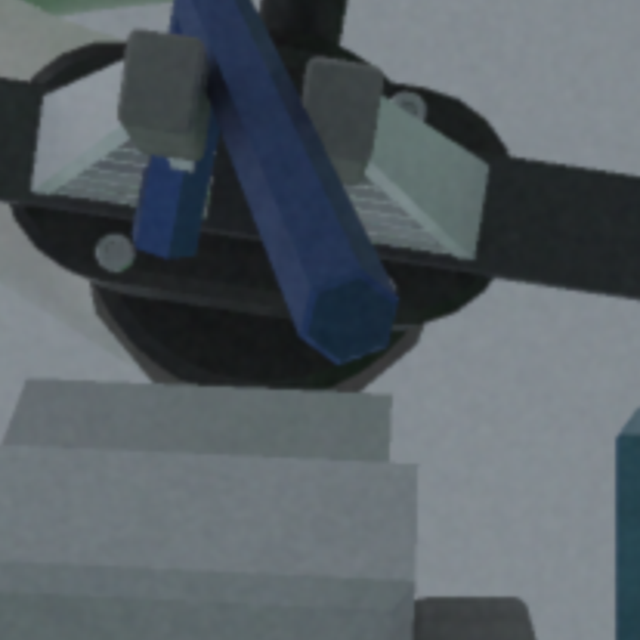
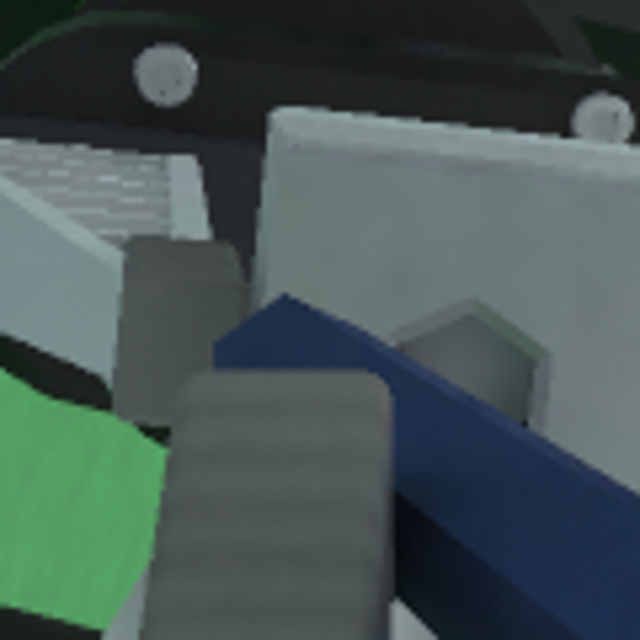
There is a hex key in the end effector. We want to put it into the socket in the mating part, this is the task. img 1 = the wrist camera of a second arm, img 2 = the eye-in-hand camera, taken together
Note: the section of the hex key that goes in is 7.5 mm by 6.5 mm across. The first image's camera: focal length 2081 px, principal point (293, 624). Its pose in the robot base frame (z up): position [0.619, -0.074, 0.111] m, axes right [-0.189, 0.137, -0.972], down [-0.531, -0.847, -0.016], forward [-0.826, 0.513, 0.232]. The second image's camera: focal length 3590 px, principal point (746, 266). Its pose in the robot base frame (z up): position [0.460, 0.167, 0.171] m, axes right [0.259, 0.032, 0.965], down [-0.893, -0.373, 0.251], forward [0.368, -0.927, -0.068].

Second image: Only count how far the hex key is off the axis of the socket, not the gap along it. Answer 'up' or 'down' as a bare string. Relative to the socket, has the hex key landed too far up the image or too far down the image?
up
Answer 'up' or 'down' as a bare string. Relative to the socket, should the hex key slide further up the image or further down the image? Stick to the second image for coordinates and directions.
down
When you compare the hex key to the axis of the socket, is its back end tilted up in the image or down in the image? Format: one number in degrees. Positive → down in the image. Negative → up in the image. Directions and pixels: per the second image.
0.8
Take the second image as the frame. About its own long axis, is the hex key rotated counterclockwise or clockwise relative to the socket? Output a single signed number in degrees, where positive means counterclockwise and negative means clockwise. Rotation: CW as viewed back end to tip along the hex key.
10.8
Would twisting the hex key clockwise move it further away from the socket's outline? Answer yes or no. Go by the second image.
No
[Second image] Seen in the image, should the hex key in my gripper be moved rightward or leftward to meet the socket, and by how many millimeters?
Rightward, 7 mm
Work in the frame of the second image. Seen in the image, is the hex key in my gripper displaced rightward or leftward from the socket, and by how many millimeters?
Leftward, 7 mm
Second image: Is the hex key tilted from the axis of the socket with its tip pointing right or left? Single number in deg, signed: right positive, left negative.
-12.8
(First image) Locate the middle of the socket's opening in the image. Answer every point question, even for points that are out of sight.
(209, 554)
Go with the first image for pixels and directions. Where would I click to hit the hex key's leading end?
(350, 320)
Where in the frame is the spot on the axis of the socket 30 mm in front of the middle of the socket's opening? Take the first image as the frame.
(248, 344)
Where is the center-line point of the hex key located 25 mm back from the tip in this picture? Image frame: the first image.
(292, 188)
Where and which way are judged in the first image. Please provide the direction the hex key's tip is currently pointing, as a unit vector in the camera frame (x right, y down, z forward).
[0.16, 0.54, -0.82]
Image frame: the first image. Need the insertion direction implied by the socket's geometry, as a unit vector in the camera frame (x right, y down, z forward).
[-0.06, 0.54, -0.84]
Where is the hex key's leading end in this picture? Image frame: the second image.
(289, 378)
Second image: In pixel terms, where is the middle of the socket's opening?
(462, 393)
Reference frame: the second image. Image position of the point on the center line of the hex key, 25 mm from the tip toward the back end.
(396, 459)
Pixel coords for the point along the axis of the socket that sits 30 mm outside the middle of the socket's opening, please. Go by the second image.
(449, 473)
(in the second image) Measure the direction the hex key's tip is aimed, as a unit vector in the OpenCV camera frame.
[-0.28, -0.09, 0.96]
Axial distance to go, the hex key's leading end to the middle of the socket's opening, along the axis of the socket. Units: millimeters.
28 mm
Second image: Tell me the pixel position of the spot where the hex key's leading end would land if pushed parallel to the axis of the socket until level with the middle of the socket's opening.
(325, 317)
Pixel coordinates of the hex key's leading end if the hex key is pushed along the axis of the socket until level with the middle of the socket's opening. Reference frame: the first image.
(333, 515)
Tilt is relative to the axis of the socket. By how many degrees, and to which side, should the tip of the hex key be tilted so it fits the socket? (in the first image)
12.8° to the left
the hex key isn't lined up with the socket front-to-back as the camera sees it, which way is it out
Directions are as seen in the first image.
forward, toward the camera
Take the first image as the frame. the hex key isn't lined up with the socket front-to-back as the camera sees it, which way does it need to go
back, away from the camera
